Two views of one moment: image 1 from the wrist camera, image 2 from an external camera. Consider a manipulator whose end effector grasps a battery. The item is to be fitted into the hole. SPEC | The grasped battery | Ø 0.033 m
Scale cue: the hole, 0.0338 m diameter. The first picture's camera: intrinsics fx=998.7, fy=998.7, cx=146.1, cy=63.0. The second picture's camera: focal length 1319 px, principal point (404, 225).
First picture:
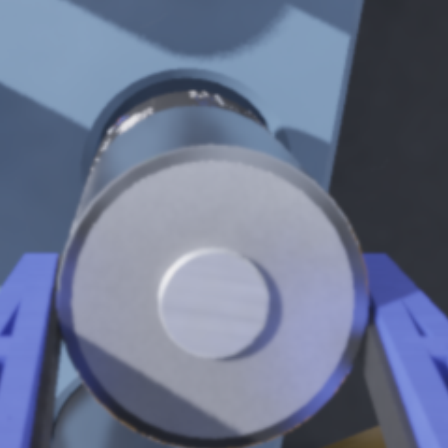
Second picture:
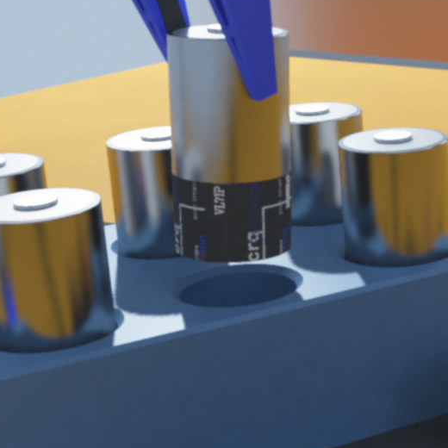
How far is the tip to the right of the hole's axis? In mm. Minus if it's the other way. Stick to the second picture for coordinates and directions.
-0.1
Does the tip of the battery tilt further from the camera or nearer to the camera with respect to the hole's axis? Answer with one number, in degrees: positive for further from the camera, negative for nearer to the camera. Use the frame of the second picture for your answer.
-1.1
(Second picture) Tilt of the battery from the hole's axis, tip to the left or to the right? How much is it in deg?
left, 3.7 degrees
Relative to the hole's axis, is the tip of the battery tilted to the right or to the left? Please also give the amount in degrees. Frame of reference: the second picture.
left, 3.7 degrees
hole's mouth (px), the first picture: (187, 173)
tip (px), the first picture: (188, 190)
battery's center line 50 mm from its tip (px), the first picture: (206, 272)
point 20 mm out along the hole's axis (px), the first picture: (190, 203)
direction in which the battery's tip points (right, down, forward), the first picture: [0.00, -0.07, 1.00]
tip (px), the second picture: (233, 247)
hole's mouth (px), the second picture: (237, 284)
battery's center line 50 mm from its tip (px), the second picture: (229, 71)
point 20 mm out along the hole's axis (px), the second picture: (231, 217)
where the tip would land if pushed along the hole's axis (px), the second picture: (237, 284)
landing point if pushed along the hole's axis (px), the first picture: (187, 173)
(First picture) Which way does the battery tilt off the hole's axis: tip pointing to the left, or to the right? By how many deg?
left, 0.9 degrees
